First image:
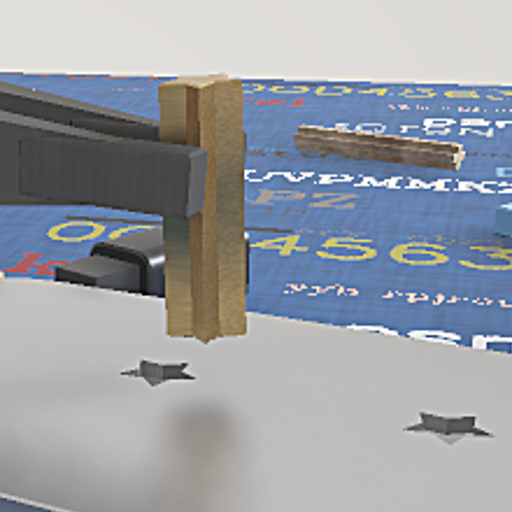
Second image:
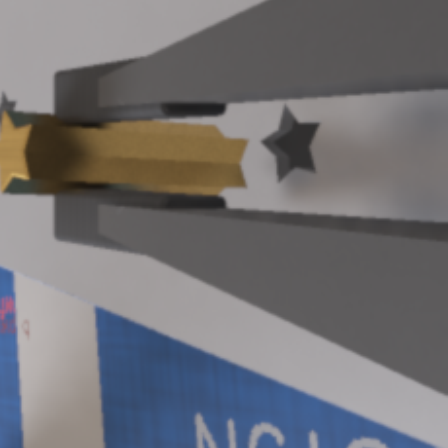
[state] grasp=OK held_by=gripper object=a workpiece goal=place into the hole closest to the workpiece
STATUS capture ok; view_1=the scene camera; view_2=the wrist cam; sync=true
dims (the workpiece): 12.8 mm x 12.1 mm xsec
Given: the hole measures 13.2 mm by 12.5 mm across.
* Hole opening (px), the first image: (159, 372)
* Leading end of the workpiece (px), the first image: (206, 332)
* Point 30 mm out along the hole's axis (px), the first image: (162, 194)
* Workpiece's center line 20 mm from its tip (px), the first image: (203, 212)
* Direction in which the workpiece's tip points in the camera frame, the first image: [0.07, 0.95, 0.32]
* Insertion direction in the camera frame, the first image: [0.02, 0.95, 0.32]
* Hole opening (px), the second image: (291, 144)
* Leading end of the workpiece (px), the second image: (224, 163)
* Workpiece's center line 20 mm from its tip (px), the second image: (124, 158)
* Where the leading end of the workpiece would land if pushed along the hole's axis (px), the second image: (259, 164)
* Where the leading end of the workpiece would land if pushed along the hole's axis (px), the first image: (205, 372)

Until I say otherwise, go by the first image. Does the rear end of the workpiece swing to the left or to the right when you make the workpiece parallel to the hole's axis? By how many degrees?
3° right

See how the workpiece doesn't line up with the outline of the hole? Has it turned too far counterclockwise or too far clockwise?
counterclockwise

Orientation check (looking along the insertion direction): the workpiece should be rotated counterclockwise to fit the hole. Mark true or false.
False

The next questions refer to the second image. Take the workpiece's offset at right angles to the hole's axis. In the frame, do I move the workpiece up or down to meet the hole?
up

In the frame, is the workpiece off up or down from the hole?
down
